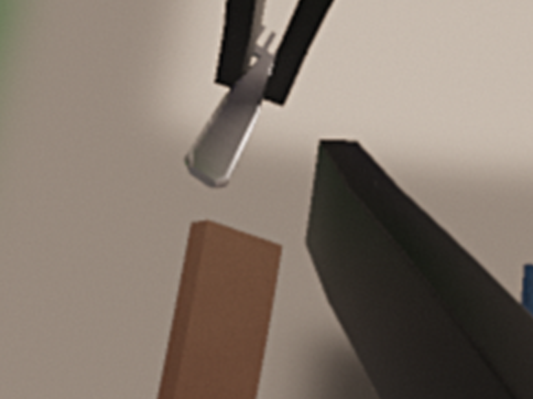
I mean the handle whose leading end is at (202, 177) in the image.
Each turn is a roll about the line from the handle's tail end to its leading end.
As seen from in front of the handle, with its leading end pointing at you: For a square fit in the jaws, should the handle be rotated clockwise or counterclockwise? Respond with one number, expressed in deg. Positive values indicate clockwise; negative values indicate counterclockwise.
-17
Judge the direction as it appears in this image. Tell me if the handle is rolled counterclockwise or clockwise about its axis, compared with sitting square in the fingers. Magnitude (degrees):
17° clockwise
